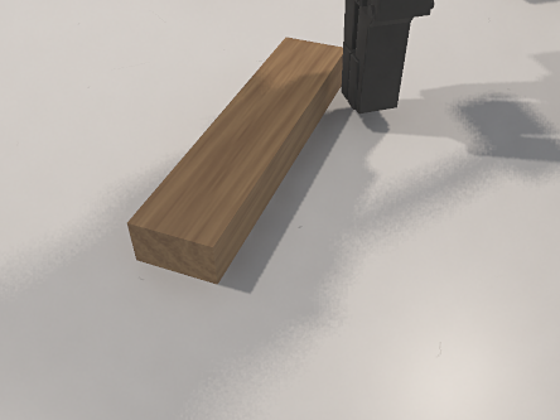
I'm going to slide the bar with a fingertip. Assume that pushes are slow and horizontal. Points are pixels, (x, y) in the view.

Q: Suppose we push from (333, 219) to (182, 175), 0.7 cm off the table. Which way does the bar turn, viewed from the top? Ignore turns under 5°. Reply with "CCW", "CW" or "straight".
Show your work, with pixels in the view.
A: In the view, it goes mostly left.
The center of mass is at (258, 137). Projected to the push's height, it's at (258, 142).
The push's line passes below the center of mass.
Pushing left, below the center of mass, turns it clockwise.
Answer: CW
